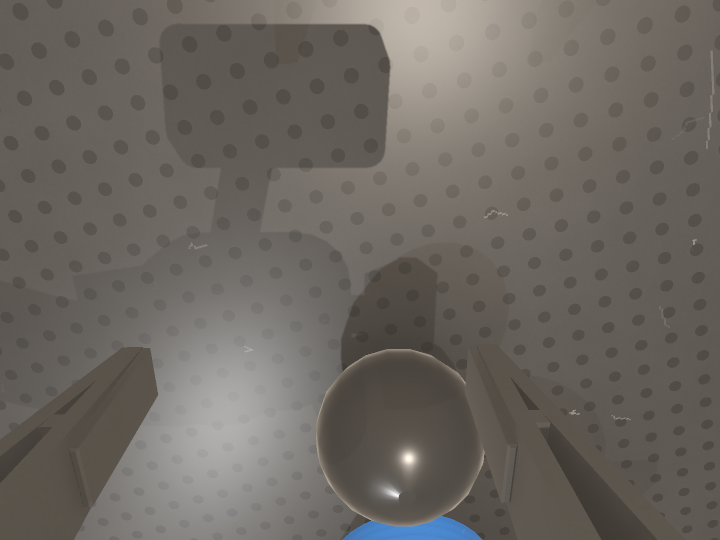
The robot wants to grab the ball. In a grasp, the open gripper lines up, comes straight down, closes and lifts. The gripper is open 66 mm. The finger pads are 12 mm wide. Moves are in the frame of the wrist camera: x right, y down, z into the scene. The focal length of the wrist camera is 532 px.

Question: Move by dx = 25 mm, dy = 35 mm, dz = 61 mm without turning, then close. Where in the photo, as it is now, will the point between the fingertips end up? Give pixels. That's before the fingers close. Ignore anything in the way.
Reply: [405, 443]

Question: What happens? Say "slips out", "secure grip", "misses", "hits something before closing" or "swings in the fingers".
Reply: secure grip

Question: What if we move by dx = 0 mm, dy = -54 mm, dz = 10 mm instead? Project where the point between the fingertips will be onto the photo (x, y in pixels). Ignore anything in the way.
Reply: [315, 130]

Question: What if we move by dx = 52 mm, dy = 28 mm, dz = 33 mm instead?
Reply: [512, 450]

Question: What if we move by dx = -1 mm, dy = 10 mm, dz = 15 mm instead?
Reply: [310, 400]

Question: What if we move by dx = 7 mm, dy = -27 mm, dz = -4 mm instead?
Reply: [342, 242]

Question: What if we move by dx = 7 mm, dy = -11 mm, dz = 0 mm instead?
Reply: [343, 318]

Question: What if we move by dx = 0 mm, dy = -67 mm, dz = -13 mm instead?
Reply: [304, 25]
